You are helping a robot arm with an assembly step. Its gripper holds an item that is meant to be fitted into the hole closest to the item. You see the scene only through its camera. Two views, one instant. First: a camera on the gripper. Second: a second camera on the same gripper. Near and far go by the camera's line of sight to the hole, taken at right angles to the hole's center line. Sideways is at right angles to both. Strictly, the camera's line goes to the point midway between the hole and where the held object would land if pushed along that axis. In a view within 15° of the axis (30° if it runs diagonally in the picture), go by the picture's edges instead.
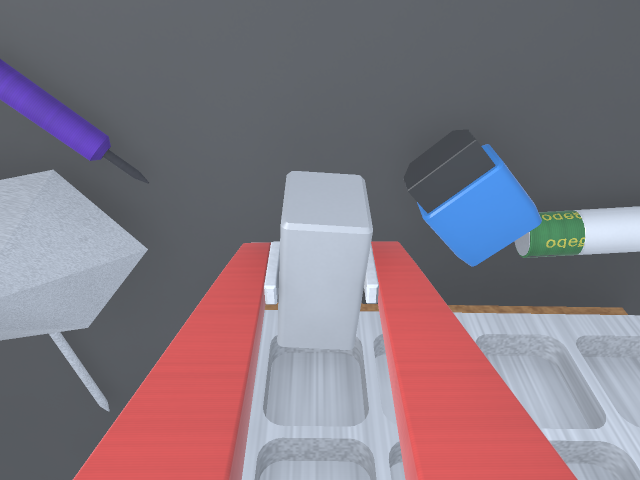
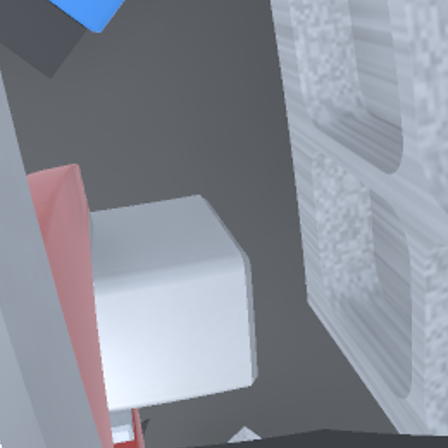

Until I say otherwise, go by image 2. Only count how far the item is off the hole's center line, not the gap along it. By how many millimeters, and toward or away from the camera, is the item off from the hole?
4.7 mm away from the camera.

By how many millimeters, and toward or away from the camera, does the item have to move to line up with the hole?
4.7 mm toward the camera.

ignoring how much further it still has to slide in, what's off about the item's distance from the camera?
it's too far

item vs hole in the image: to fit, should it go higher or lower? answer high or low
low

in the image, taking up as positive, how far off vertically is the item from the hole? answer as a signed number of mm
+2.1 mm

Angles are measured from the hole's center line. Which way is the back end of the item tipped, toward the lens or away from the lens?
Toward the lens

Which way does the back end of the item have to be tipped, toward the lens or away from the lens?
Away from the lens
